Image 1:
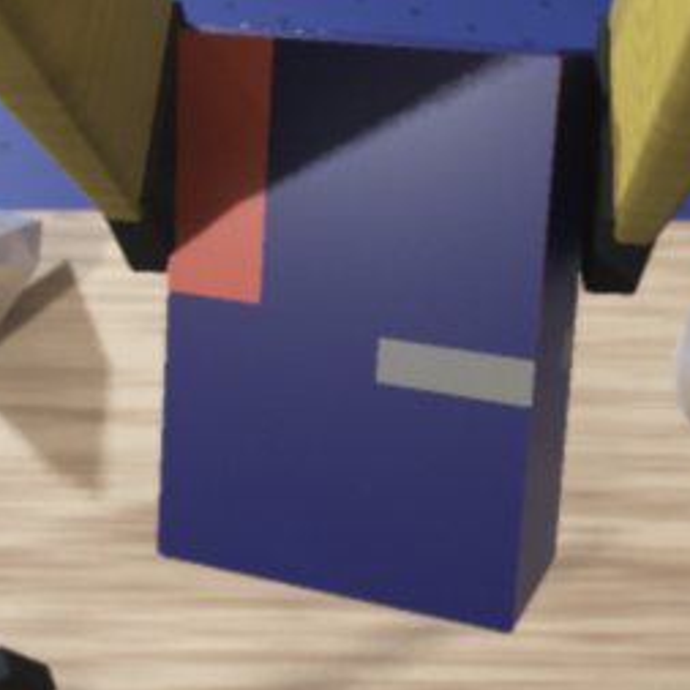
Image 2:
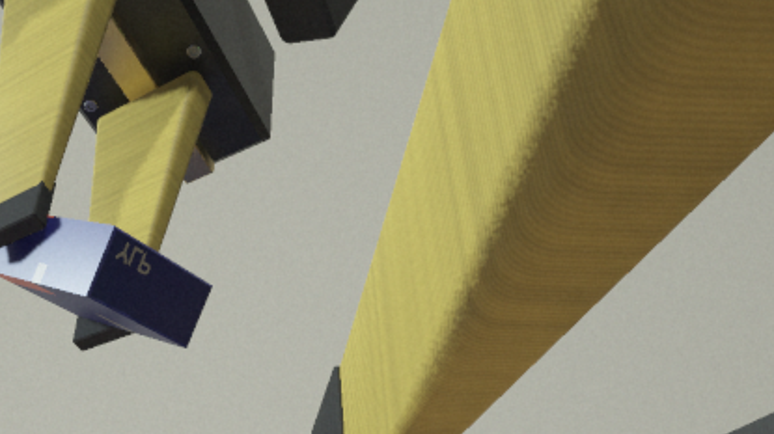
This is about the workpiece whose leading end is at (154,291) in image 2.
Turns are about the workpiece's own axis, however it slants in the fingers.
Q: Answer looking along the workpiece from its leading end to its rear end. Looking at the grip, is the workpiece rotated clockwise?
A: no
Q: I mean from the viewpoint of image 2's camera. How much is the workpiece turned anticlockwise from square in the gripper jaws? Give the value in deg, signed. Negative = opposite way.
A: 17
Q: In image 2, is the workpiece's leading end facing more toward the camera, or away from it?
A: toward
